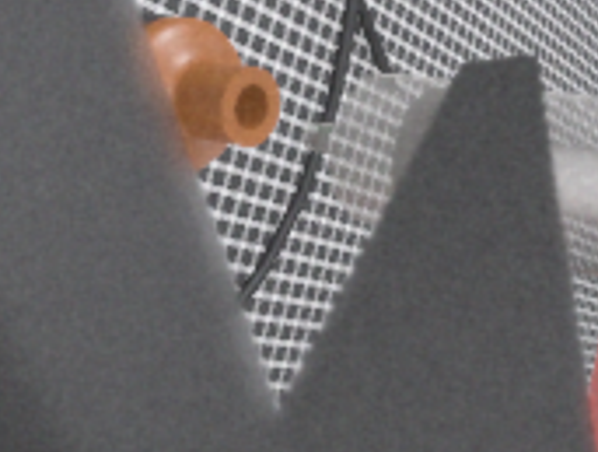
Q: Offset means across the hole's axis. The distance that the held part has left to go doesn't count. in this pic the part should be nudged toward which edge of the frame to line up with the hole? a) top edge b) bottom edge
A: a

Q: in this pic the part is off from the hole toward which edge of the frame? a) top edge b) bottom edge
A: b
